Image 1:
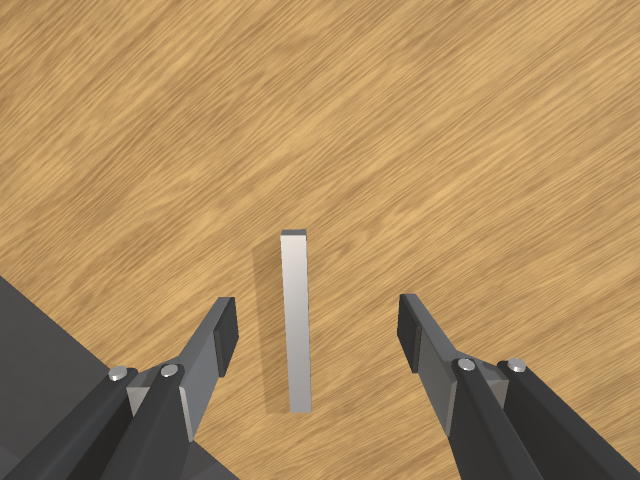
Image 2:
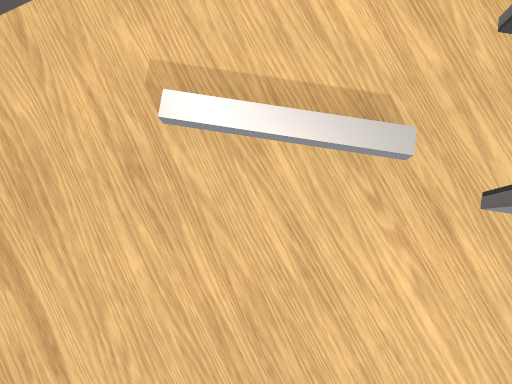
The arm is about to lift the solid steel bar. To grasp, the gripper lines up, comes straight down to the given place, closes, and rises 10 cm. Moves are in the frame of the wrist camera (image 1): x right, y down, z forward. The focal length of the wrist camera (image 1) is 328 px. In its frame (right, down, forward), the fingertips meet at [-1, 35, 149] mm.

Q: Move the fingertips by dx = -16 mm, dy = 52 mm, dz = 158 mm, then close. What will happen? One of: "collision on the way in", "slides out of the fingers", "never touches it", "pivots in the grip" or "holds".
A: holds

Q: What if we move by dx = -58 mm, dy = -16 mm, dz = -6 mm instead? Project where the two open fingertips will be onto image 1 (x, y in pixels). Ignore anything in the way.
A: [100, 284] and [268, 281]

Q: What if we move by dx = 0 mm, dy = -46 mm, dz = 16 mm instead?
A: [245, 218] and [390, 216]
